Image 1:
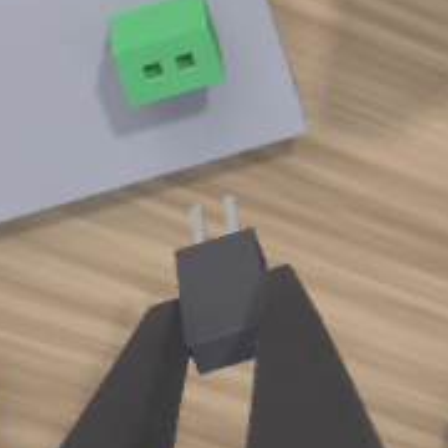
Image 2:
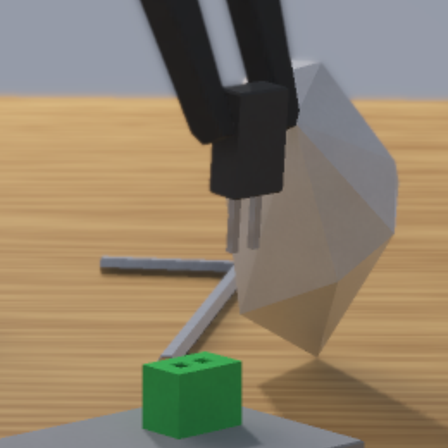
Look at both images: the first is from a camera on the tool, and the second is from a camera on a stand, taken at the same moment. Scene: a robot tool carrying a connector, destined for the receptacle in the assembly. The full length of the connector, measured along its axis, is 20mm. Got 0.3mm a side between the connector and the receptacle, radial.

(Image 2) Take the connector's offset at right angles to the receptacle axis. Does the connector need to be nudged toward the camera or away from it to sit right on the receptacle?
Away from it

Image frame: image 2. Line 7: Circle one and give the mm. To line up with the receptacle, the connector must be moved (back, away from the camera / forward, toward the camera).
Back, away from the camera, 4.9 mm

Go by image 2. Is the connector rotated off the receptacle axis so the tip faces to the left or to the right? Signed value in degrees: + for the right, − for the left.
-3

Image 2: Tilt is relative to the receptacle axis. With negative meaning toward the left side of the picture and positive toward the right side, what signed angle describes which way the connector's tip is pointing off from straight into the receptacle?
-3°

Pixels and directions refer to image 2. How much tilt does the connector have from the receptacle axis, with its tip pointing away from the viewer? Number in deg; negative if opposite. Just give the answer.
4

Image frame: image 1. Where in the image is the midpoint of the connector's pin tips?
[212, 204]

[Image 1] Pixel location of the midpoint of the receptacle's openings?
[169, 67]

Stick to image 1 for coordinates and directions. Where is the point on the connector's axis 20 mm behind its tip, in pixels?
[233, 347]

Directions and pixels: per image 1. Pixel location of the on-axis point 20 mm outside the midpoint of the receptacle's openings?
[181, 176]

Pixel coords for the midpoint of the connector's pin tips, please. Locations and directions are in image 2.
[242, 250]

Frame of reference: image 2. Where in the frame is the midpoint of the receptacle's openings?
[192, 362]

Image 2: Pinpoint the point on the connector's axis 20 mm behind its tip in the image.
[252, 89]

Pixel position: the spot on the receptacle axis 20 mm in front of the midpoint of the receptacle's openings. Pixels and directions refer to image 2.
[192, 203]

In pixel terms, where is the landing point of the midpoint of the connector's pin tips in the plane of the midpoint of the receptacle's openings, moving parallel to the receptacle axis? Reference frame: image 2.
[242, 372]

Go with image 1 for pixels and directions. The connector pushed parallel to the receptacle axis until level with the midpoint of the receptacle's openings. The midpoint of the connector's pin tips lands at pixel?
[201, 121]
